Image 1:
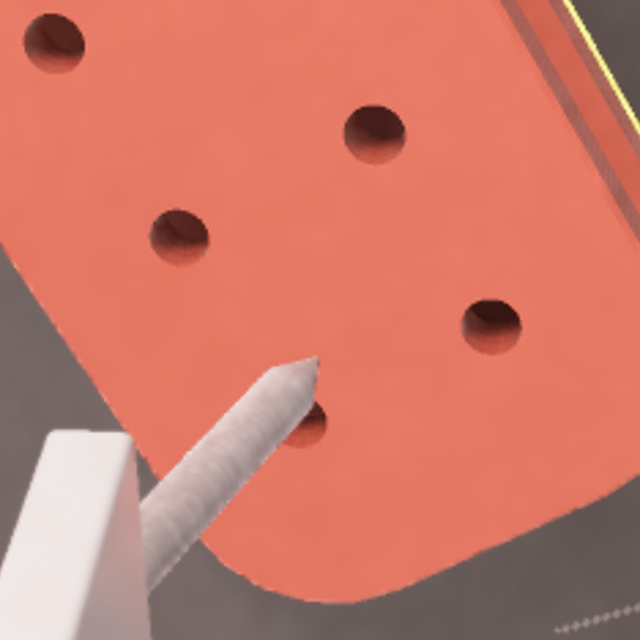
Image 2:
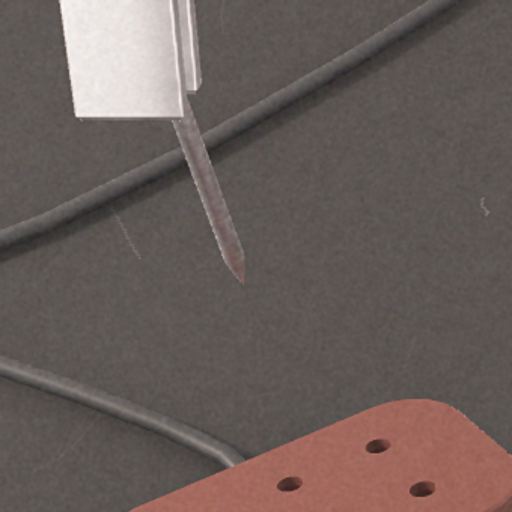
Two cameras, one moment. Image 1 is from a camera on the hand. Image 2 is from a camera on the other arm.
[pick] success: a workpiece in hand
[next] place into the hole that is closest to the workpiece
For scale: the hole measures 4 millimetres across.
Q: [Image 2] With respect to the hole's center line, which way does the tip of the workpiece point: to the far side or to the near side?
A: far side
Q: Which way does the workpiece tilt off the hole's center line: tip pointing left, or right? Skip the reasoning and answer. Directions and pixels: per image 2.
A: right
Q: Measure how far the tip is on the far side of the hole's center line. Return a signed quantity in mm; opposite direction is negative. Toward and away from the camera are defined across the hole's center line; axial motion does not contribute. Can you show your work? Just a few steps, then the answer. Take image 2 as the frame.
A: Image 2: tip at [243, 283], hole at [290, 484]
Image 1: tip at [316, 360], hole at [374, 135]
Let g be the gap along the axis, d the offset away from image 2's camera, and s the offset to the right in image 2
s ≈ 0.9 mm
In image 2 it looks 28.7 mm out along the axis: 0.84 g + 0.54 d = 28.7
In image 1 it looks 1.4 mm across the axis (right is positive): 0.81 d + 0.58 s = 1.4
Solving: g = 33.5 mm, d = 1.1 mm
Answer: 1.1
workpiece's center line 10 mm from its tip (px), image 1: [243, 439]
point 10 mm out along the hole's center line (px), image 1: [353, 188]
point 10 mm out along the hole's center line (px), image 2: [275, 428]
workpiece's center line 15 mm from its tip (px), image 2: [211, 196]
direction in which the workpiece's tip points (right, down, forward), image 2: [0.23, 0.66, 0.71]
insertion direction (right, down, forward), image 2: [0.19, 0.80, 0.58]
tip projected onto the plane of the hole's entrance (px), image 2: [295, 478]
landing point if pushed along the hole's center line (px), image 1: [394, 145]
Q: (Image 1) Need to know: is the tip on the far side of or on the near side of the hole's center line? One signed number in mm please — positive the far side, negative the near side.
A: 0.1
